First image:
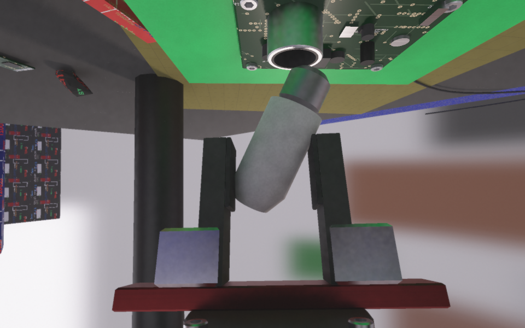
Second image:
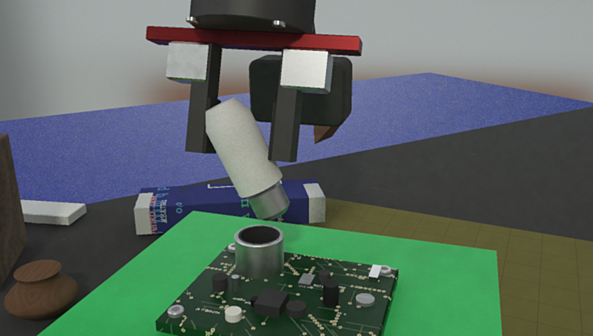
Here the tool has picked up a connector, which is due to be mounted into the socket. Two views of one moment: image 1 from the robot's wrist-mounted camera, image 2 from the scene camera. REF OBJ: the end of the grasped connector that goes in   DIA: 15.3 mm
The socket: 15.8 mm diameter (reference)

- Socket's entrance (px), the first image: (294, 59)
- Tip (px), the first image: (312, 73)
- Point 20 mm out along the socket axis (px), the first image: (294, 112)
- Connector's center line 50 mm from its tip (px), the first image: (252, 201)
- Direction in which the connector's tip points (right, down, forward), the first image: [0.42, -0.90, -0.03]
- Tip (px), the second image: (275, 214)
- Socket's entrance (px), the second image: (259, 234)
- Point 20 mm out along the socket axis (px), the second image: (257, 190)
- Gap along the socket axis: 7.6 mm
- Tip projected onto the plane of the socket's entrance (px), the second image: (276, 230)
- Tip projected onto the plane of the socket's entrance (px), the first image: (312, 52)
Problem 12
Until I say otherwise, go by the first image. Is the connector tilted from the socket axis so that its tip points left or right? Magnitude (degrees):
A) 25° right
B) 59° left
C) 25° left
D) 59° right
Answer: A
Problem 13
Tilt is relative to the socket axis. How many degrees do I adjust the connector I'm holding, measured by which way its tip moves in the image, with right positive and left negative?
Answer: -25°
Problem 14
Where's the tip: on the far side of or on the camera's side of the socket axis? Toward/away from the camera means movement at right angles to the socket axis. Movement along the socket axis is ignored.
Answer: Camera's side
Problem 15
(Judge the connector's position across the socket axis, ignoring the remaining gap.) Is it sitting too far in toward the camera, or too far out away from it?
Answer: Too far in toward the camera
